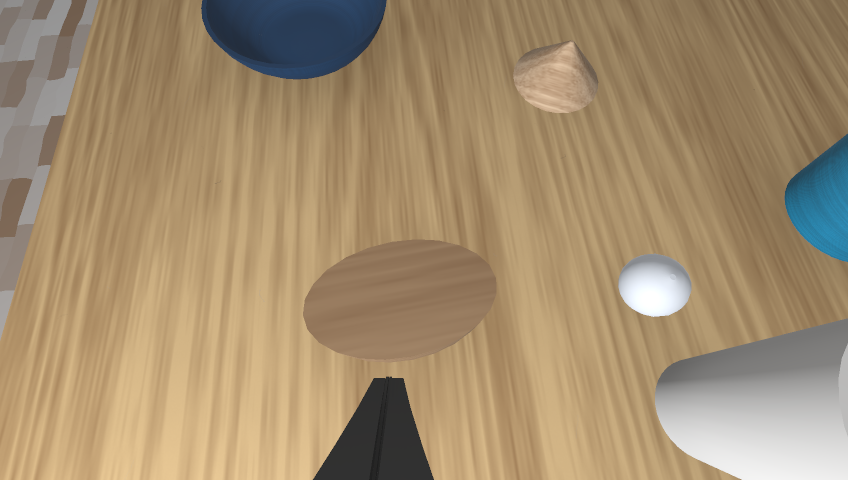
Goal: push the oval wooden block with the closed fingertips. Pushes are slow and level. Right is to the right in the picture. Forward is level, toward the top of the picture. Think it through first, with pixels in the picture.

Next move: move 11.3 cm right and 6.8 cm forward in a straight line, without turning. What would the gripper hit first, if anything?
Path of the gripper's tip: (389, 392) to (679, 208)
Height above the table: 7.0 cm to 7.0 cm
Nothing is in the way.
Answer: Nothing
